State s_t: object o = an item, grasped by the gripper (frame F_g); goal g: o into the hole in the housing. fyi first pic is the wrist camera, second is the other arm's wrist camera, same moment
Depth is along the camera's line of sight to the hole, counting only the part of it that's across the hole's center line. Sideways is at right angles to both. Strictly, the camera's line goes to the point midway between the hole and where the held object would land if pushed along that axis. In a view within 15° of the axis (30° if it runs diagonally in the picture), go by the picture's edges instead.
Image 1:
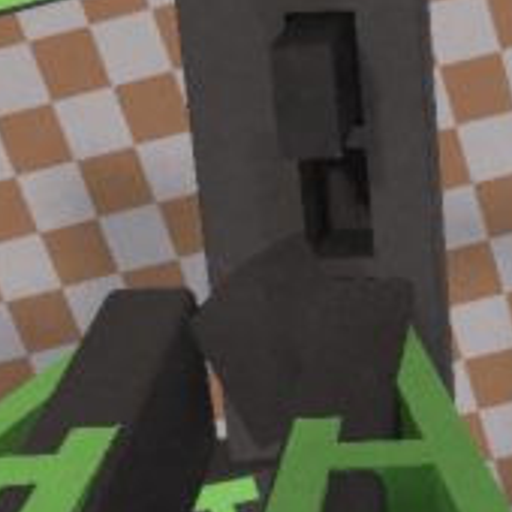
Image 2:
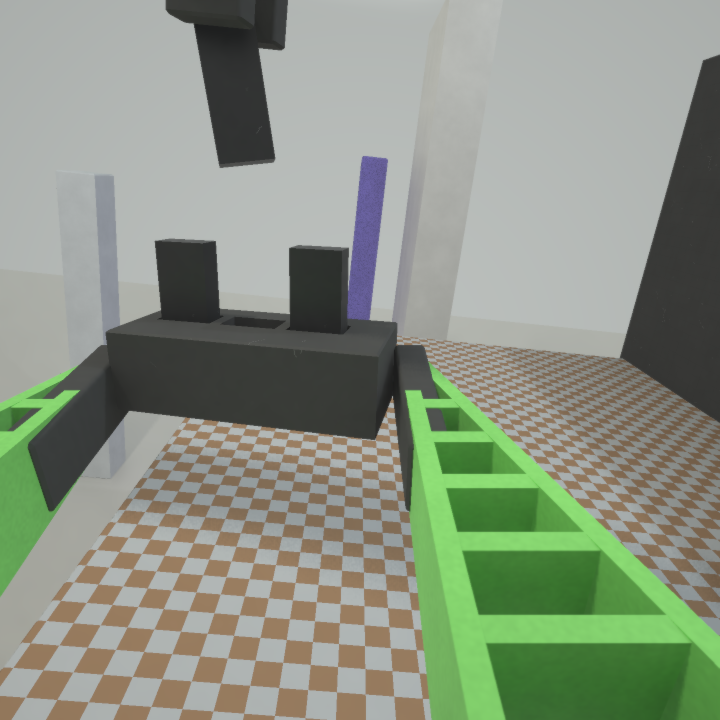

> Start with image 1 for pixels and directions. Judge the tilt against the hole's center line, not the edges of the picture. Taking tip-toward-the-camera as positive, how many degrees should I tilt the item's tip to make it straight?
9 degrees
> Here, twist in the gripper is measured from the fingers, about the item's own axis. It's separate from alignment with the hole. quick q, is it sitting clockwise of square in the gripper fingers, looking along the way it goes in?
no
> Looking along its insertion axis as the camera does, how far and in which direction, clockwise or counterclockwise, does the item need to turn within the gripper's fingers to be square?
It needs to turn 25° clockwise in the fingers.
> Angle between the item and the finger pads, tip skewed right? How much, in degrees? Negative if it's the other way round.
-2
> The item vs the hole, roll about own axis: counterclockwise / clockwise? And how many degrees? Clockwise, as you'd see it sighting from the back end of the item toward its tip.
Counterclockwise, 25 degrees
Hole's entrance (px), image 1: (336, 204)
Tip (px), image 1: (302, 299)
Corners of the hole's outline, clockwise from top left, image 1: (296, 150), (366, 147), (375, 256), (307, 260)
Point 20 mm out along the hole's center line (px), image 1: (313, 264)
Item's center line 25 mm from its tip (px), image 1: (260, 363)
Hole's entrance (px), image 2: (253, 322)
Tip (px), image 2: (247, 163)
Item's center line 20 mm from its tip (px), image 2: (227, 43)
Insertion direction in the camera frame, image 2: [-0.03, 0.95, 0.31]
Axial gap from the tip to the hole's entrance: 30.4 mm
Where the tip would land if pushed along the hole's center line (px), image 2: (252, 322)
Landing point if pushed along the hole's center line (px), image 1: (339, 201)
